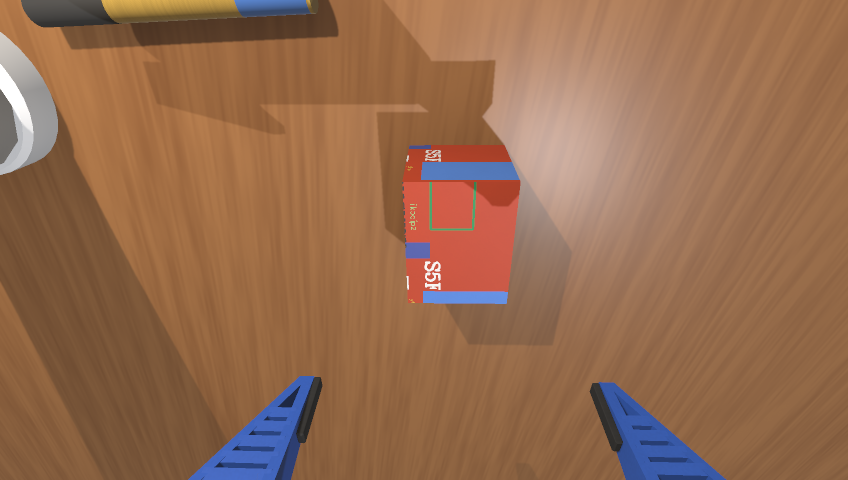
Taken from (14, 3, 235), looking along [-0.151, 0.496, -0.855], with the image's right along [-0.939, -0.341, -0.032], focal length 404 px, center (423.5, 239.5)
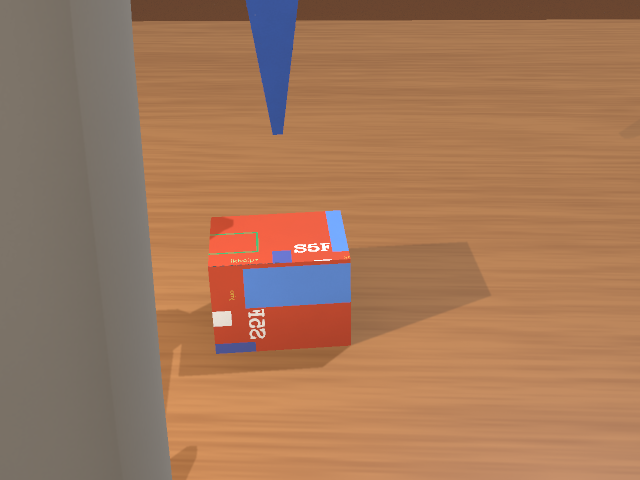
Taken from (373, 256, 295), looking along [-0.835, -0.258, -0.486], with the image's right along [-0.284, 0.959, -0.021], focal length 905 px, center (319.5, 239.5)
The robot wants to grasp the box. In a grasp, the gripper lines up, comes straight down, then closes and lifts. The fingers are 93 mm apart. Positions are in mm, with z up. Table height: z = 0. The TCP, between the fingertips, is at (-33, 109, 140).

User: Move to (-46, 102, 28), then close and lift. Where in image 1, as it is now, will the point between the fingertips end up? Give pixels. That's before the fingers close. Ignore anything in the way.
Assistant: (473, 224)

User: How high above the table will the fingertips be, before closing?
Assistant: 28 mm

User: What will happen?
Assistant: It's held firmly, and lifts cleanly.
